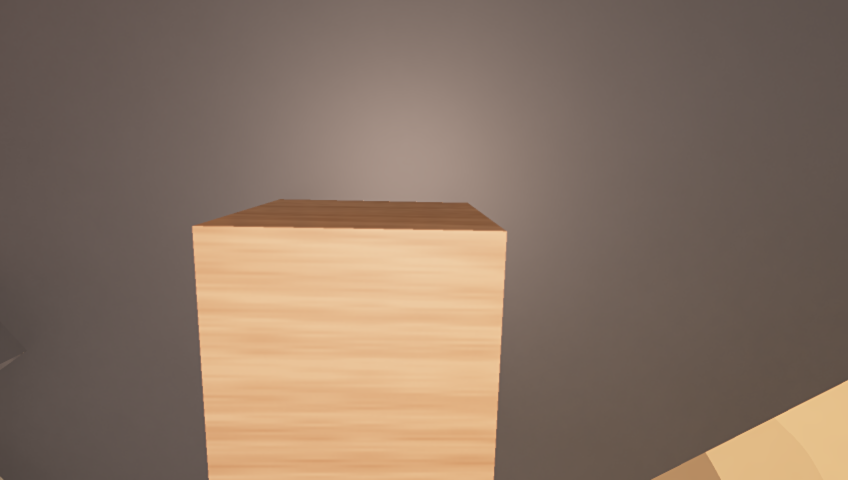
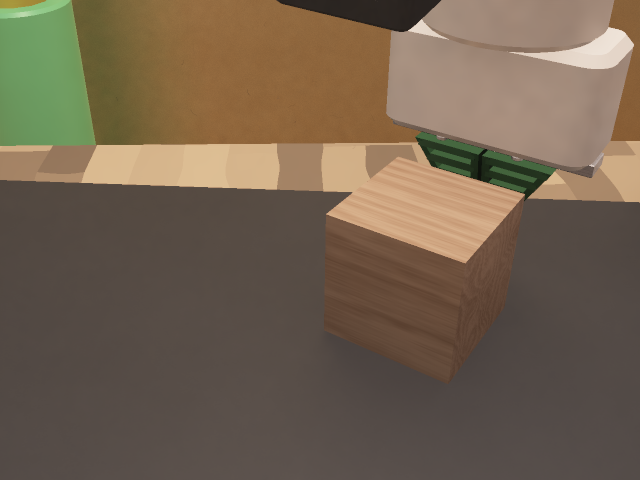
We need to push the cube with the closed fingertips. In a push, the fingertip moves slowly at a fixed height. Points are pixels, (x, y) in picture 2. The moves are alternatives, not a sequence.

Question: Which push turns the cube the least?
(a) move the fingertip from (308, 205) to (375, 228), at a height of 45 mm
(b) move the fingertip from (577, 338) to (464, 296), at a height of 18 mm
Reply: (b)

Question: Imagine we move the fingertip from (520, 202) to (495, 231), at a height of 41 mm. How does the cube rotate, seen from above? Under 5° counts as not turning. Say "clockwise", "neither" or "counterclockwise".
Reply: clockwise

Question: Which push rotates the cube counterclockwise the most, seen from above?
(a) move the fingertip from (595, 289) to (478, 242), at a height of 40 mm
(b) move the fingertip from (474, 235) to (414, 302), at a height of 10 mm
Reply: (a)
